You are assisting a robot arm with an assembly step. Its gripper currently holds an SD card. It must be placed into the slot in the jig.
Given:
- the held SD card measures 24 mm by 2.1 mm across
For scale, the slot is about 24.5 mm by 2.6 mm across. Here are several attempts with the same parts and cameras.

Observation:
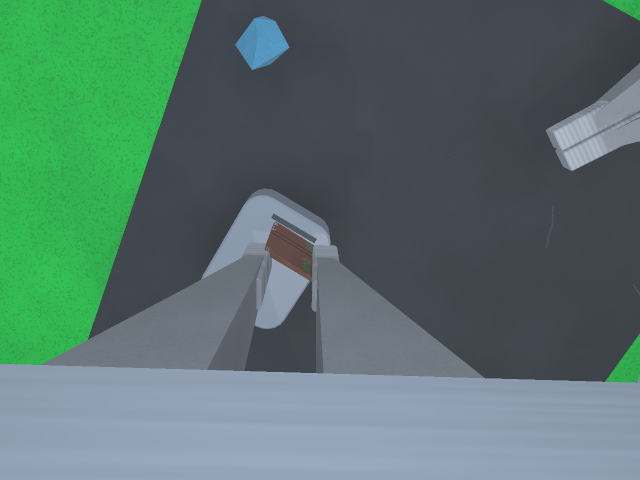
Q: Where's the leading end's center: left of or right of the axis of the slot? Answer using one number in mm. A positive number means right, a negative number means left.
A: 1.8
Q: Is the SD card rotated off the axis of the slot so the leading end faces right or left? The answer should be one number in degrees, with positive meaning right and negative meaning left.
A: 1
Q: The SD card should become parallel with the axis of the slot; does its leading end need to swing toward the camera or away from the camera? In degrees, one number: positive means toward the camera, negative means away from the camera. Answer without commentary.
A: -5
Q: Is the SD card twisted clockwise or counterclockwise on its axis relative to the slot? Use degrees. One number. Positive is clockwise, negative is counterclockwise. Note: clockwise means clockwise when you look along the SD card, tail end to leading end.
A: 2
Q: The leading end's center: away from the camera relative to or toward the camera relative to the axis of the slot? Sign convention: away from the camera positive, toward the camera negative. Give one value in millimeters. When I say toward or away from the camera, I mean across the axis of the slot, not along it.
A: -0.8
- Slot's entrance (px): (294, 228)
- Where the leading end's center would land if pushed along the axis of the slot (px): (298, 227)

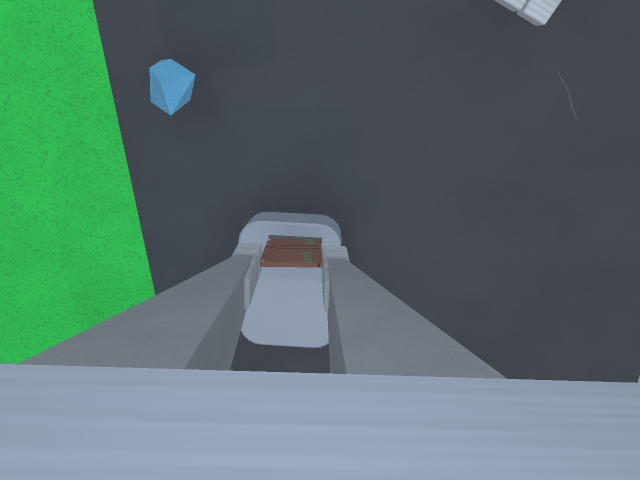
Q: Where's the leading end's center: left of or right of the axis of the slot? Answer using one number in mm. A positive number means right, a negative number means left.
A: -0.1
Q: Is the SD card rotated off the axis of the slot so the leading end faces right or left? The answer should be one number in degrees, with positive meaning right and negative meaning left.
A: -3
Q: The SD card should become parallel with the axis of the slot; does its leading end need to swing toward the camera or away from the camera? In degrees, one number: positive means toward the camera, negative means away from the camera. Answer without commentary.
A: 1
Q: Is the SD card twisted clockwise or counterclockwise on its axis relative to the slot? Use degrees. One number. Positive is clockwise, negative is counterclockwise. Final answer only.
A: -1
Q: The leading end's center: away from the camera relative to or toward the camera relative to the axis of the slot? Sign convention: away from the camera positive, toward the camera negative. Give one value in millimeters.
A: 0.1
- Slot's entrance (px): (295, 239)
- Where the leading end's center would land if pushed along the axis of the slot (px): (295, 239)

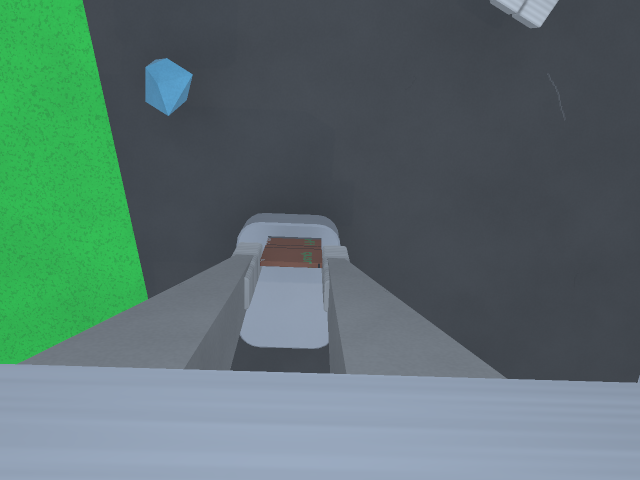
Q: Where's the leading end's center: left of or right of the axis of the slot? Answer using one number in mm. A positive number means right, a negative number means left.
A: 0.0
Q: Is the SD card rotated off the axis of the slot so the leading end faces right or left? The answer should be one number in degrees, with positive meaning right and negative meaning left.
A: 0
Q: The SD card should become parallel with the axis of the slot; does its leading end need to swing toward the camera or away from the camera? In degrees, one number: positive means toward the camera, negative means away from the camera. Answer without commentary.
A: 0
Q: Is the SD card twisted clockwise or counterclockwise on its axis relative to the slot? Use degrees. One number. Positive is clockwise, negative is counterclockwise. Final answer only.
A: 0
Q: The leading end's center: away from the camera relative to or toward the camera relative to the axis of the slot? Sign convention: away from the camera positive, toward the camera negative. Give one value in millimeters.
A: 0.0
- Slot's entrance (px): (294, 239)
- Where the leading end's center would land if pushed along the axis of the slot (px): (294, 239)

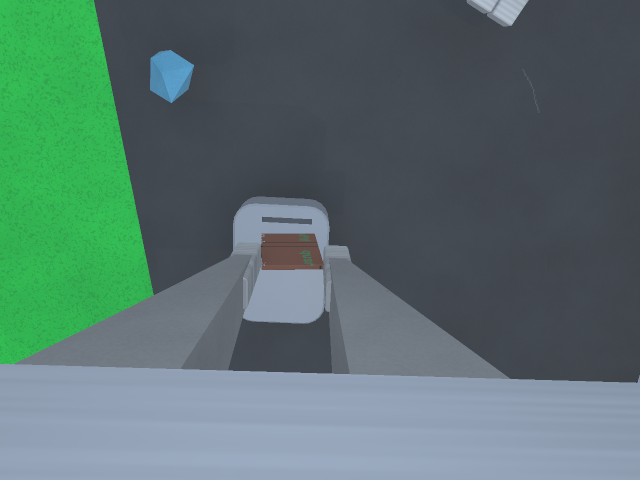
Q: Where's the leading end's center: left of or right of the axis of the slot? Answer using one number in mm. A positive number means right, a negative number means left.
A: 1.5
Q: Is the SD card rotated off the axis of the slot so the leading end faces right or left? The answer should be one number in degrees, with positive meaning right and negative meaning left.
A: -6
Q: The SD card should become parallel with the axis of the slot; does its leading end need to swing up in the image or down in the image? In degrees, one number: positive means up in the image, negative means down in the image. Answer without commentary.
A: -7
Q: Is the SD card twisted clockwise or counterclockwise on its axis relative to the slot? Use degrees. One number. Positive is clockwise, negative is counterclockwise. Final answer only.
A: -1
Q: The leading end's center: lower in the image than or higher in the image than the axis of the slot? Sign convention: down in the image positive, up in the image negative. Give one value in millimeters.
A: 1.8
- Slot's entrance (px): (286, 220)
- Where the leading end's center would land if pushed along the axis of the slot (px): (290, 224)
